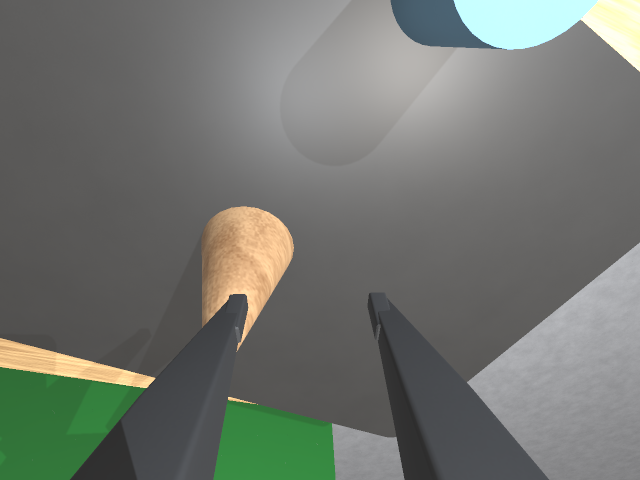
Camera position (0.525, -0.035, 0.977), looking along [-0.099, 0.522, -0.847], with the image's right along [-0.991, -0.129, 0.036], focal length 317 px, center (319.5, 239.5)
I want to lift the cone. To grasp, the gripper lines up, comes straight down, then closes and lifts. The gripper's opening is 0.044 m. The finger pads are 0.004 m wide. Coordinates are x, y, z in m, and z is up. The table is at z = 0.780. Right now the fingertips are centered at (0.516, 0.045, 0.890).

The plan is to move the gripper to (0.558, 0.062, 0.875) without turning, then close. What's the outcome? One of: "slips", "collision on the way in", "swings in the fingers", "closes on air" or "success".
closes on air
